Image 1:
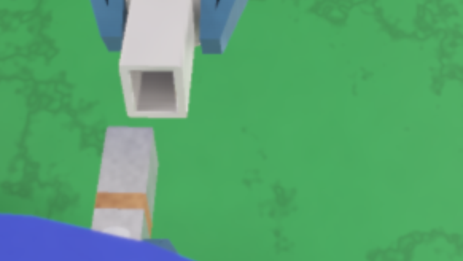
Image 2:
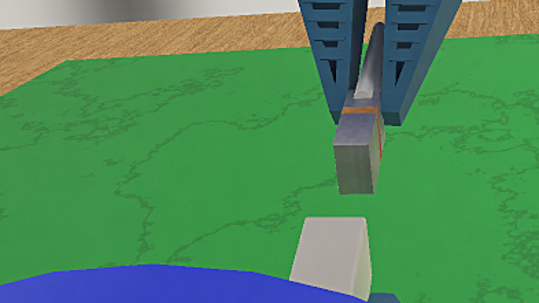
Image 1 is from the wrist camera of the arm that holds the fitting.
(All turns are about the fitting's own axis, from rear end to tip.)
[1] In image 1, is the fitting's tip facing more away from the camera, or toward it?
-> away
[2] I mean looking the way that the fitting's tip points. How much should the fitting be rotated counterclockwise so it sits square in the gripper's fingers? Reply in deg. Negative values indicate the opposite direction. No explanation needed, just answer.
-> 3.1
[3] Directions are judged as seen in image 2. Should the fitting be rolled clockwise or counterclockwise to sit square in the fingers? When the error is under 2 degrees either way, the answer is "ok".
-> clockwise
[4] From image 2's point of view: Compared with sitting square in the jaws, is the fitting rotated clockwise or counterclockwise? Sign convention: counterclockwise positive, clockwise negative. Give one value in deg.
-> 3.1
